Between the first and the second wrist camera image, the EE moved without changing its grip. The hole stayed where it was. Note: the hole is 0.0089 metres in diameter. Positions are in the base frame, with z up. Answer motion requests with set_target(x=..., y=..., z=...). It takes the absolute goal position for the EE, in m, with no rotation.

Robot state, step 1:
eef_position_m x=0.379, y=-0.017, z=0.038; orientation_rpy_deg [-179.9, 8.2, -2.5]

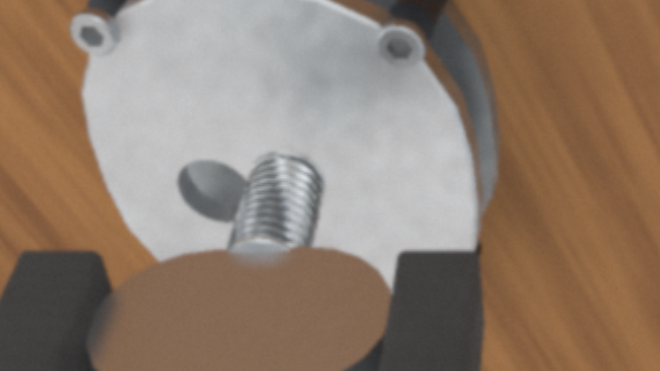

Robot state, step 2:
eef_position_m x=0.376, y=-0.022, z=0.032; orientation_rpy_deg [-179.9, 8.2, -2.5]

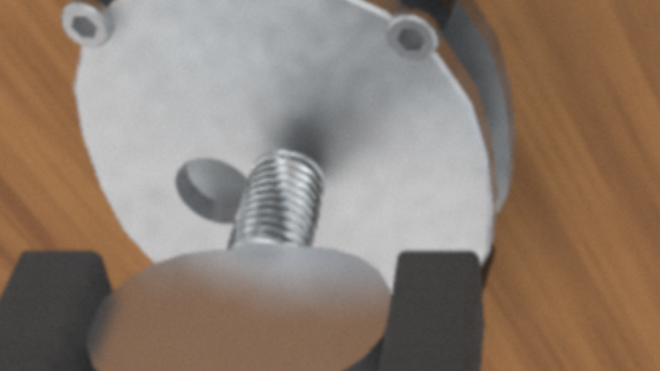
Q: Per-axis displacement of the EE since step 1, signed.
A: x=-0.003, y=-0.005, z=-0.006
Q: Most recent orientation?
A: [-179.9, 8.2, -2.5]
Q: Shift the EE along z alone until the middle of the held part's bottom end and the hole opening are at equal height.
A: set_target(x=0.376, y=-0.022, z=0.030)
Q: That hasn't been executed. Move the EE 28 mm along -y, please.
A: set_target(x=0.376, y=-0.050, z=0.032)
